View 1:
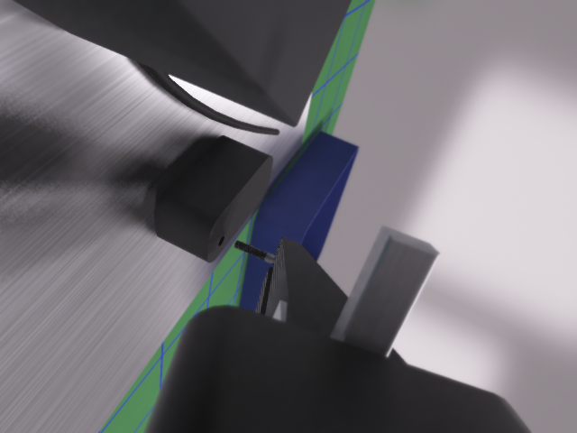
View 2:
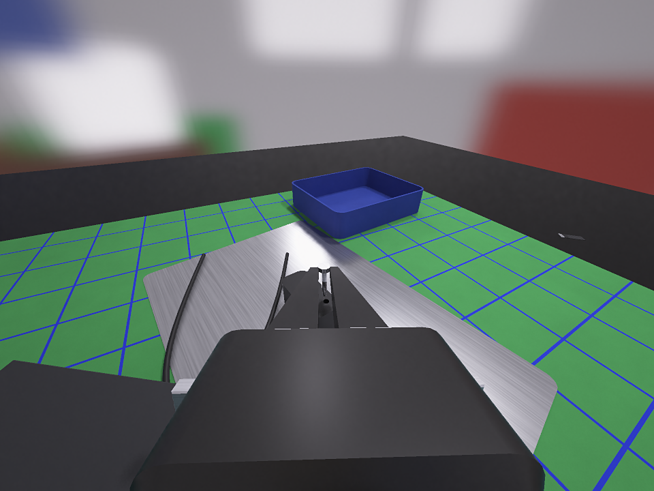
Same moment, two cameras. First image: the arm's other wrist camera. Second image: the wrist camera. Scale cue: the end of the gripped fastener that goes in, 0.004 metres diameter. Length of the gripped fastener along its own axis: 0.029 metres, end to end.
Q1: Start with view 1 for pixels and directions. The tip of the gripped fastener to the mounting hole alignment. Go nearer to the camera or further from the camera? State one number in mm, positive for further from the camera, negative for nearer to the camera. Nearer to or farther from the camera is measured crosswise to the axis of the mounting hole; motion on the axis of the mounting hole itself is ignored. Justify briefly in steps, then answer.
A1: View 1: leading end at (235, 243), mounting hole at (221, 241)
View 2: leading end at (324, 294), mounting hole at (326, 301)
Let g be the gap along the axis, d the offset away from view 1's camera, and s the offset downward in view 1
s ≈ -1.8 mm
In view 1 it looks 6.0 mm out along the axis: 0.96 g + 0.29 d = 6.0
In view 2 it looks 5.2 mm out along the axis: 0.69 g + 0.69 d - 0.23 s = 5.2
Solving: g = 6.0 mm, d = 1.0 mm
Answer: -1.0
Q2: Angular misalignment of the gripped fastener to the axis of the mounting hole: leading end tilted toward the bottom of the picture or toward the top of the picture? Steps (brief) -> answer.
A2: Leading end at (235, 243)
10 mm back along its center line: (256, 252)
If it were straight, that would be at (255, 253)
The difference has a component of 1.0 px toward the top of the picture
At about 2.31 px/mm, that's 1.0 / 2.31 = 0.4 mm
Its rear end leans asin(0.4 / 10) = 2° that way, so its leading end points toward the bottom of the picture
Answer: Down
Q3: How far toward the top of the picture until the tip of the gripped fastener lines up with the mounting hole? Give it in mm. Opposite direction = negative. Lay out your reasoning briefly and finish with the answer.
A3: Leading end at (235, 243), mounting hole at (221, 241)
Gap along the axis ≈ 6.0 mm
Pushed straight in, it lands at (223, 237)
Its miss has a component of 4.2 px toward the top of the picture
Scale that way ≈ 2.29 px/mm
Offset = 4.2 / 2.29 = 1.8 mm
Answer: -1.8
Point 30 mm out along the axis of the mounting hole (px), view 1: (282, 271)
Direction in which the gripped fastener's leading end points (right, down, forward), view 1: [-0.92, -0.38, 0.11]
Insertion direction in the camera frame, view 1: [-0.89, -0.41, 0.19]
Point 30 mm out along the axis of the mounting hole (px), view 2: (326, 273)
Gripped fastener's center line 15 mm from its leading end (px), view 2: (324, 280)
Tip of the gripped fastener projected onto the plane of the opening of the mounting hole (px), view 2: (324, 299)
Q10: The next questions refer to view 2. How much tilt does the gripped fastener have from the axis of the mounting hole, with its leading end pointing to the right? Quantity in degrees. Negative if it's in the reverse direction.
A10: 1
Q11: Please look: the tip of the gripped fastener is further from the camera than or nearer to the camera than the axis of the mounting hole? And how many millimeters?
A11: 1.5 mm further
